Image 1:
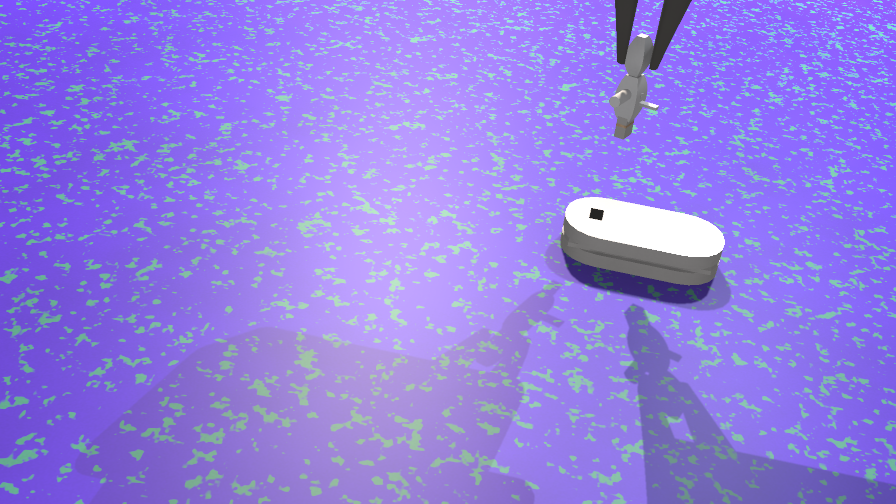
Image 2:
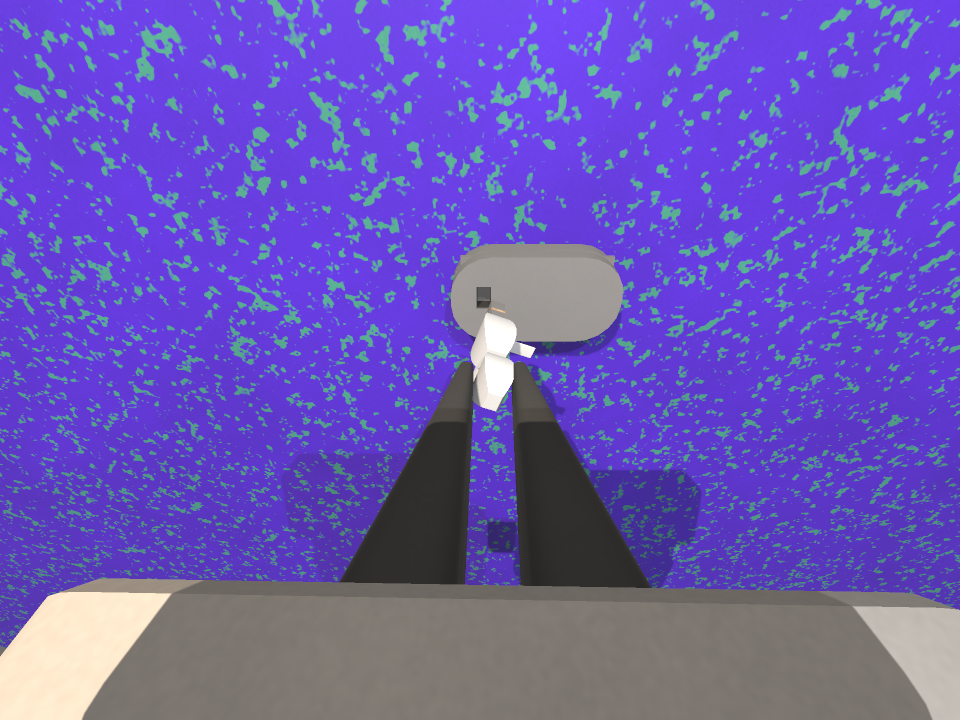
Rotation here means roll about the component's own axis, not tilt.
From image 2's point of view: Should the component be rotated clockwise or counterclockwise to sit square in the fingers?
counterclockwise
